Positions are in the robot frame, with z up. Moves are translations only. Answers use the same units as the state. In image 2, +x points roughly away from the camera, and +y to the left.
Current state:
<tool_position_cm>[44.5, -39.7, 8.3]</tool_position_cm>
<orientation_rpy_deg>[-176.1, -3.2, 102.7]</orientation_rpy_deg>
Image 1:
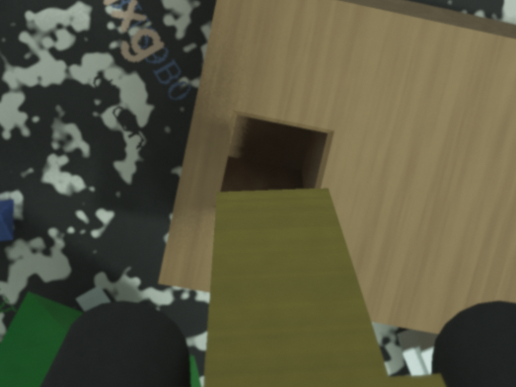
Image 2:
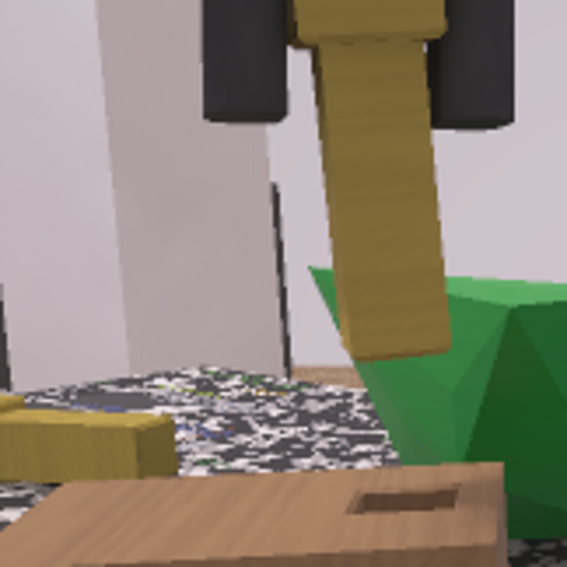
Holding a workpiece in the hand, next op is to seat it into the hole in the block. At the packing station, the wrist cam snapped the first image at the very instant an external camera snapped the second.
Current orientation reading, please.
[-176.1, -3.2, 102.7]
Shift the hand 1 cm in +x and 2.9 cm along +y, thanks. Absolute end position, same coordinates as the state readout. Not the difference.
[45.5, -36.8, 8.3]
